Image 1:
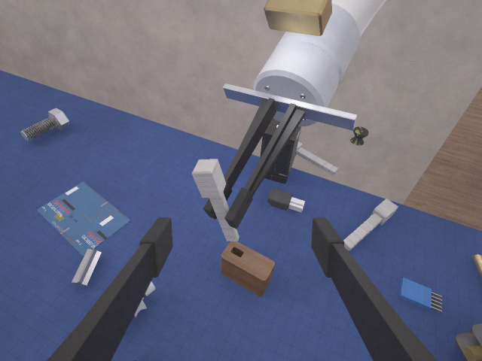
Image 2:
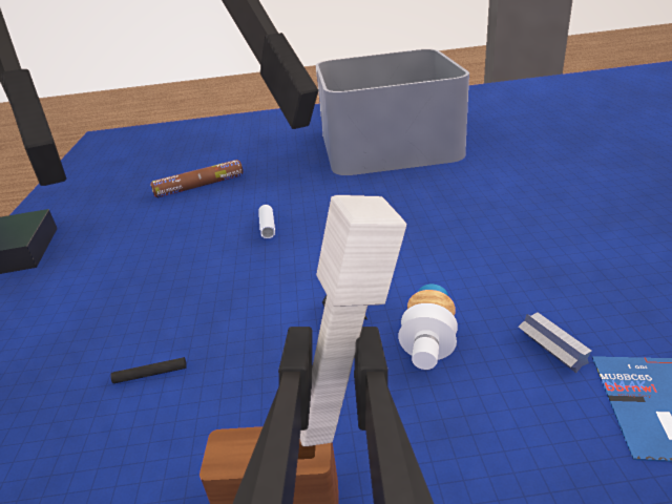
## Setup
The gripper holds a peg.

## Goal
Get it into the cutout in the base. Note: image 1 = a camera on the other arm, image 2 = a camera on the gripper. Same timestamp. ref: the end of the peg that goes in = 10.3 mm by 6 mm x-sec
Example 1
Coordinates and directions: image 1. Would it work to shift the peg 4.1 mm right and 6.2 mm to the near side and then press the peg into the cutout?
No. Tilt the peg's top 15° right and 5° to the near side, pivoting on its bottom. Turn it 18° clockwise, as seen from its top. Then make that move, and guide it straight in.
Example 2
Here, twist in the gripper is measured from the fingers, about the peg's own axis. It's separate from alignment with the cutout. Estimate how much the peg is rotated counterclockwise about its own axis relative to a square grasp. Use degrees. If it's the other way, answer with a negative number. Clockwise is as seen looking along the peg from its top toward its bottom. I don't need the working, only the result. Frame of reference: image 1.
18
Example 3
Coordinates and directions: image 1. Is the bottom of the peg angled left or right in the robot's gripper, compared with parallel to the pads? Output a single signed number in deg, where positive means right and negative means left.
10
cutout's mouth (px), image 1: (237, 251)
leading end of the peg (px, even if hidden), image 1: (233, 238)
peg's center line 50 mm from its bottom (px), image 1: (217, 197)
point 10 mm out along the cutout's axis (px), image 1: (237, 245)
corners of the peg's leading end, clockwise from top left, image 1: (228, 236), (238, 236), (237, 241), (227, 240)
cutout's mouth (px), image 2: (299, 451)
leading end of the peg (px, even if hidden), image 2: (315, 438)
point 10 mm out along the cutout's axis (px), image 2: (295, 431)
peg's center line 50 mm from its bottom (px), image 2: (344, 311)
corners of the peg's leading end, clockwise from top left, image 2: (299, 434), (326, 431), (330, 442), (303, 446)
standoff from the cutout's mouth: 10.4 mm
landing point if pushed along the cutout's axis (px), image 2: (318, 459)
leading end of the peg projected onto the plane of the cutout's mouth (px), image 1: (232, 245)
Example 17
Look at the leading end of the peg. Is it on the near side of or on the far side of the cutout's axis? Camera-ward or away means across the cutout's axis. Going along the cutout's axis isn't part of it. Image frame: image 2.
near side
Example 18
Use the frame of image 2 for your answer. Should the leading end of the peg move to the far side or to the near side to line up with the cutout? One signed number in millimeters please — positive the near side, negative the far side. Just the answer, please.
-4.6
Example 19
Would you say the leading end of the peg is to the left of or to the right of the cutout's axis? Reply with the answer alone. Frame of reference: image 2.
right
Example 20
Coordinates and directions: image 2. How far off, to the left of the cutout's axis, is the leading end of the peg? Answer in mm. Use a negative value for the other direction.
-5.8
